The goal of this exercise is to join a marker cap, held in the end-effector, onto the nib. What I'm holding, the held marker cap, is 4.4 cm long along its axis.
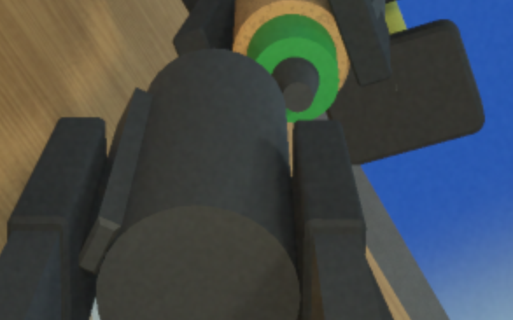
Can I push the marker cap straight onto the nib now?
Not yet. Tilt the marker cap's tail end 6° toward the viewer, pivoting on its leading end. Shift the marker cap 12 mm to the right and 1 mm toward the viewer. Then guide it straight on.
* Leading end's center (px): x=214, y=115
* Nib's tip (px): x=297, y=97
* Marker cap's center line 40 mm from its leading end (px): x=199, y=276
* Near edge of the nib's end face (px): x=297, y=82
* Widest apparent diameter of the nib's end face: 31 px
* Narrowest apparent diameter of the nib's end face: 30 px
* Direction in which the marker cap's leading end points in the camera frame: [0.00, -0.25, 0.97]

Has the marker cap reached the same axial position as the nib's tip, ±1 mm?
No
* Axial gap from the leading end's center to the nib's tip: 5 mm
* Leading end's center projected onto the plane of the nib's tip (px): x=215, y=105
